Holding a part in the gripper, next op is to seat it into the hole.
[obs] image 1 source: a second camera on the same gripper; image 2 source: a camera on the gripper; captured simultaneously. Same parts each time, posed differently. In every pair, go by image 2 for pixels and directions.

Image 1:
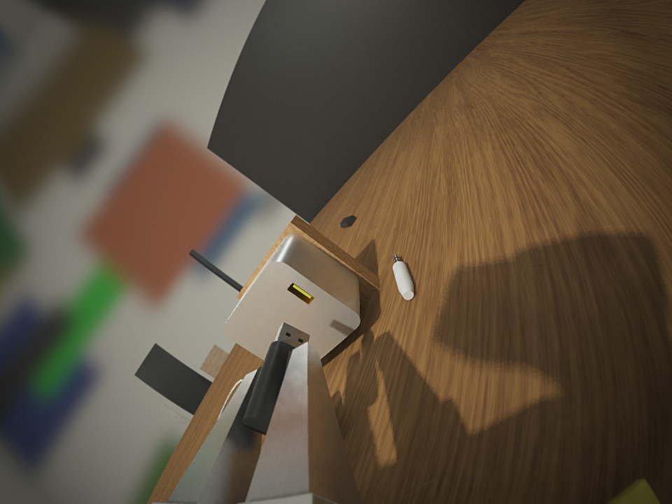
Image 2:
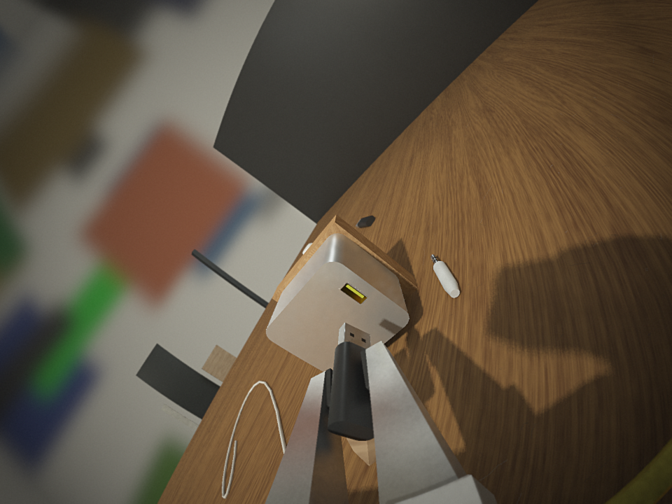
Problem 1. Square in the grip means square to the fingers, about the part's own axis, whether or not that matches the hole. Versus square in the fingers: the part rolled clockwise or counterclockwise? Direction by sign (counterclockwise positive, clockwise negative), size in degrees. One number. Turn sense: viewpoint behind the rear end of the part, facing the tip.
+24
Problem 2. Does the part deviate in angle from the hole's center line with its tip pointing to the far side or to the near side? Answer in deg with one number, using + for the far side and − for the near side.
0

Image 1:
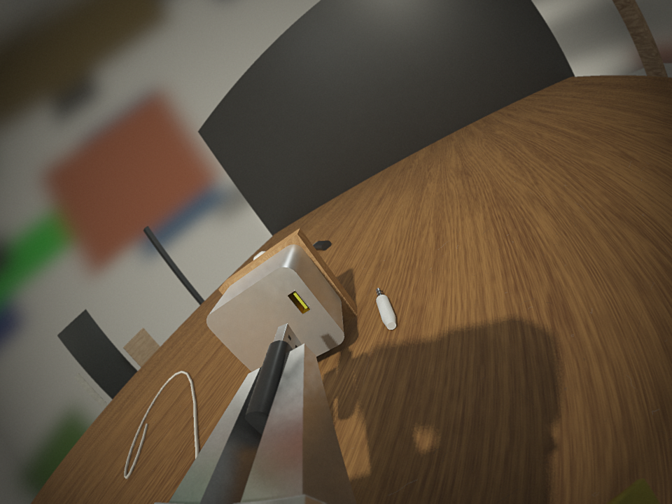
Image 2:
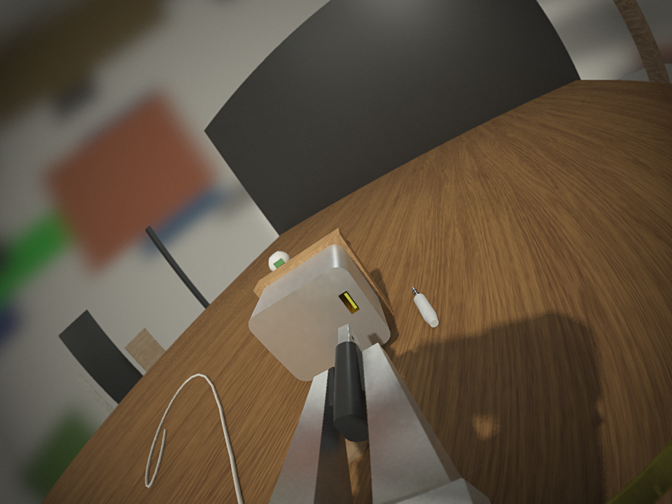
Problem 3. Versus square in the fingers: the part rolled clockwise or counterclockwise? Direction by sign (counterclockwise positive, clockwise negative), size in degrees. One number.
-9
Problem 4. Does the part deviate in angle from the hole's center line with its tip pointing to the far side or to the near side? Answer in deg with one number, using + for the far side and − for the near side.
0

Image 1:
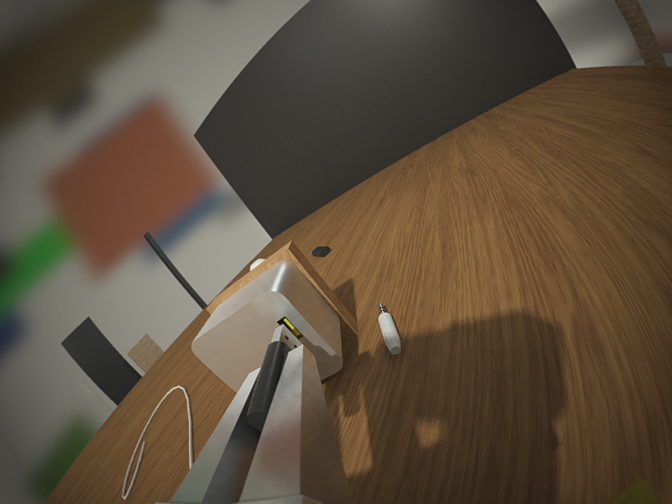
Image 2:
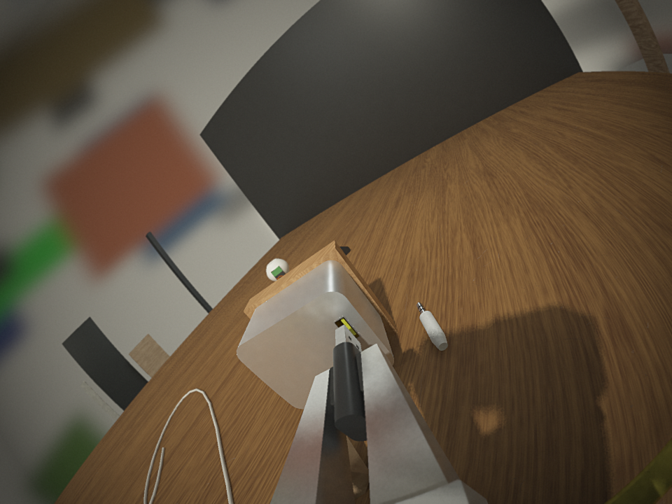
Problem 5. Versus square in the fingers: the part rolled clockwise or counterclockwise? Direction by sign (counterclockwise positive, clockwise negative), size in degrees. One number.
0
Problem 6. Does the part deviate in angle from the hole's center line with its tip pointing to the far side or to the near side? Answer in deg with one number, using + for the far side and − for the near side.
0

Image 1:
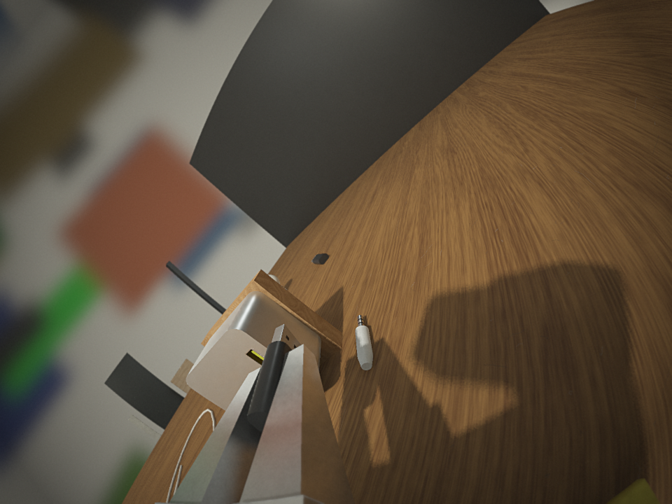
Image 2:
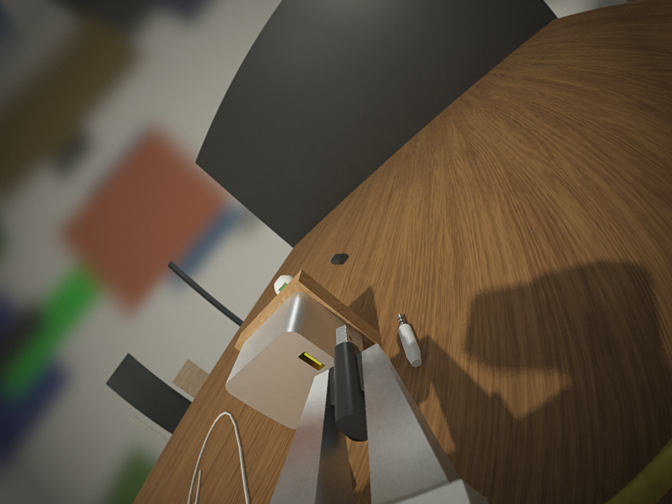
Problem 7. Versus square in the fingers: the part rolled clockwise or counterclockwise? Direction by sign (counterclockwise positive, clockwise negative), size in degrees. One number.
-5
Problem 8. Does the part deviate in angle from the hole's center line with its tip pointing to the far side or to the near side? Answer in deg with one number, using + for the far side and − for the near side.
+1

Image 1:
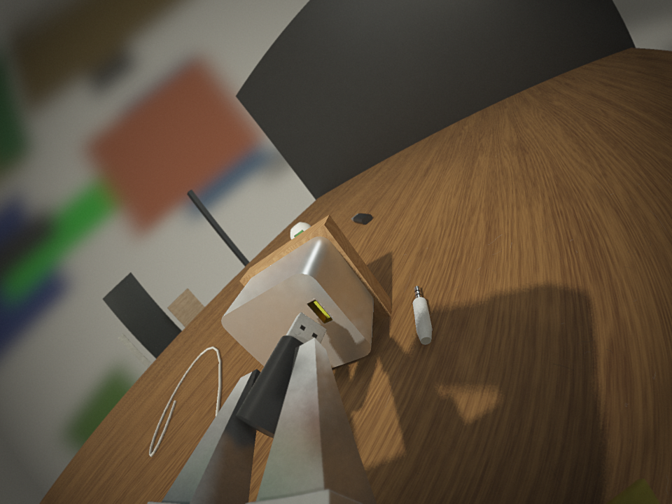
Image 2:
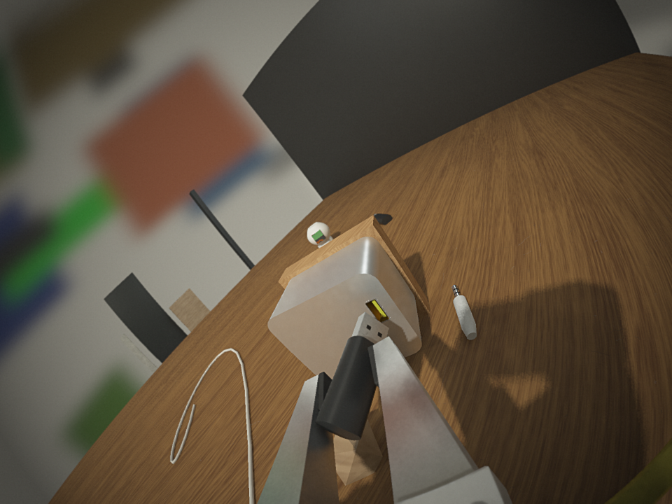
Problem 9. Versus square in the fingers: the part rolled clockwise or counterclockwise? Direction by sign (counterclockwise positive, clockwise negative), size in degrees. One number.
+21
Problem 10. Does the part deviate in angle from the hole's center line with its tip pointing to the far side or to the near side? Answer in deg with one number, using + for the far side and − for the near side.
-8

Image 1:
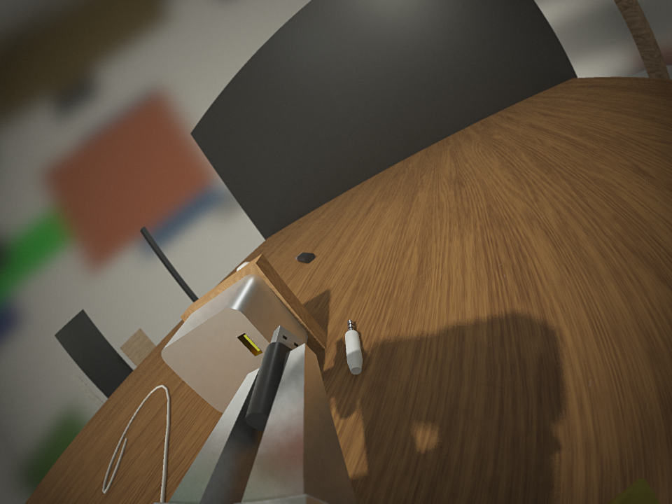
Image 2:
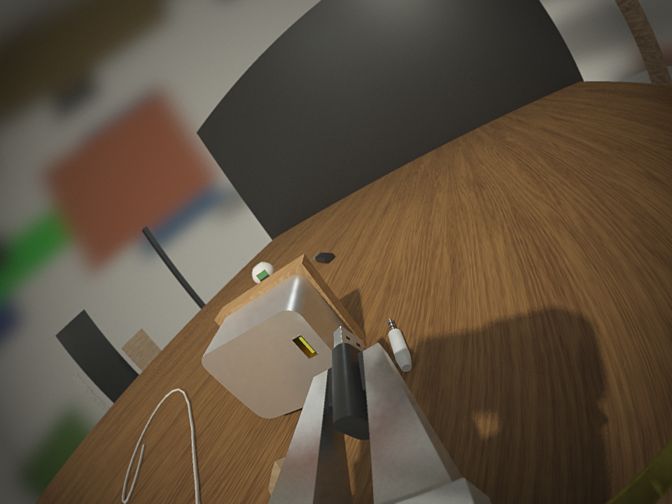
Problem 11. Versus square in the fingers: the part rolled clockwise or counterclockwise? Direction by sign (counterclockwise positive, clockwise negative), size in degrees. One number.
+15
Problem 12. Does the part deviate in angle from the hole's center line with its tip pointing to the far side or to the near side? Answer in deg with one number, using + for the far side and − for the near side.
0
